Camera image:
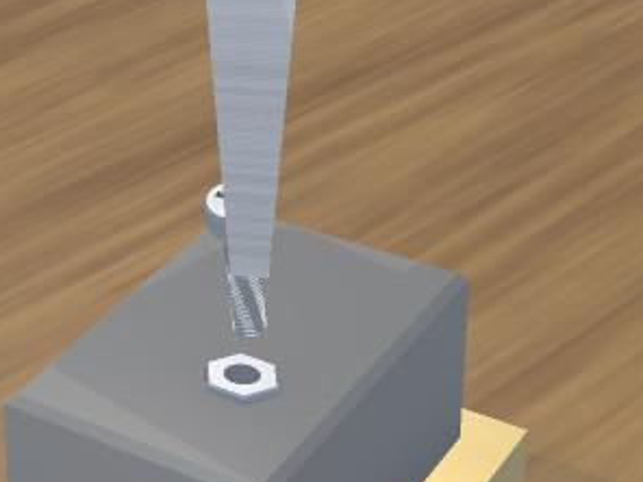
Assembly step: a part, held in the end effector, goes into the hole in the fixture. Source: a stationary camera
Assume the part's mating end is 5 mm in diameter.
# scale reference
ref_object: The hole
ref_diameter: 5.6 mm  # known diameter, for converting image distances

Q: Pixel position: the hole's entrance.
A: [242, 374]

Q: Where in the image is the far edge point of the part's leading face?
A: [249, 317]

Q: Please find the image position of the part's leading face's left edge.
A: [233, 327]

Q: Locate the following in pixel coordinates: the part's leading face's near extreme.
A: [250, 339]

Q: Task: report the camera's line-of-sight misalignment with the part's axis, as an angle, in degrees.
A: 47 deg

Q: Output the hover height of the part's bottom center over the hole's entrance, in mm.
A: 9 mm

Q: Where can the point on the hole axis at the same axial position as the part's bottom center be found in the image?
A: [242, 323]

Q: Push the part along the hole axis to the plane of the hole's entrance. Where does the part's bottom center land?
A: [249, 378]

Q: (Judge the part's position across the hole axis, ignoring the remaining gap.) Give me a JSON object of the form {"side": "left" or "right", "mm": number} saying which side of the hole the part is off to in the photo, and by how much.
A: {"side": "right", "mm": 1}

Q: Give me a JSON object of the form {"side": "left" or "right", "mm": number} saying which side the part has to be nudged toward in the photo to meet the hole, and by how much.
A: {"side": "left", "mm": 1}

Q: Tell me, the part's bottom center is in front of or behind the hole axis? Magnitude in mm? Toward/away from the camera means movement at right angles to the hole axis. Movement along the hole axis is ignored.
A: In front, 1 mm

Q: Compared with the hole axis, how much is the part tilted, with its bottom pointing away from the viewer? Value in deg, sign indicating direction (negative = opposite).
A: 11

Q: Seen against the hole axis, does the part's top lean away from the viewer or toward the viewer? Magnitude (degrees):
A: Toward, 11 deg

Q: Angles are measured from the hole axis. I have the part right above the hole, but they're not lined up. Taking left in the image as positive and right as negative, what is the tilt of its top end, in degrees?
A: 5°

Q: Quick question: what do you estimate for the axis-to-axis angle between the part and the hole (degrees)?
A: 12 deg
